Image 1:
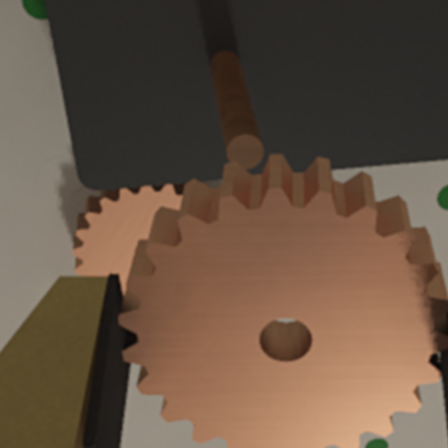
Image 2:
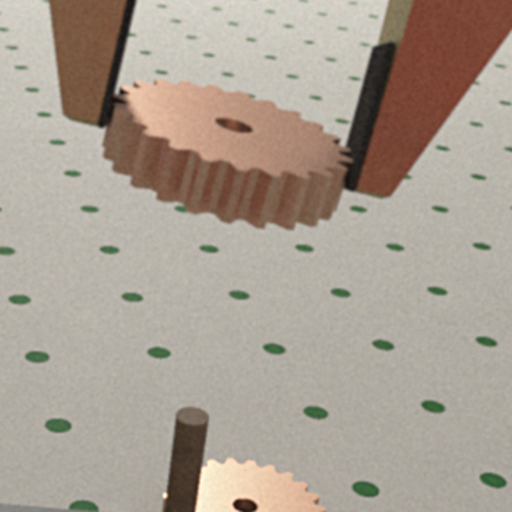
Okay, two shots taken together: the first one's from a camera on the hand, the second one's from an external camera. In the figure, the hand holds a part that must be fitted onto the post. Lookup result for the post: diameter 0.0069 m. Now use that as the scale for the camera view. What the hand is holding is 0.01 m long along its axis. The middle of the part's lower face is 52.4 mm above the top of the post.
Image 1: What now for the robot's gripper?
Tilt the part's rear end 8 degrees right, pivoting on its leading end. Shift the part 0.9 mm left and 0.5 mm away from the camera. Then guide it straight on.
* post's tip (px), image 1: (245,152)
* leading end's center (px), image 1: (286,301)
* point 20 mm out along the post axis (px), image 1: (256,201)
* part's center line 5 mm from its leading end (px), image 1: (286,320)
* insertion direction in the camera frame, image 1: [-0.14, -0.61, 0.78]
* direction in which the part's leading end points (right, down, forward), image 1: [-0.01, -0.61, 0.79]
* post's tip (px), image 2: (192,415)
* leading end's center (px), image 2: (220,174)
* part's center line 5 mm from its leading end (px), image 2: (227,149)
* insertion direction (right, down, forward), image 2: [-0.11, 0.88, 0.46]
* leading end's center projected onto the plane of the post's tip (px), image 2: (188,417)
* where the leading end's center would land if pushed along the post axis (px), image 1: (249,148)
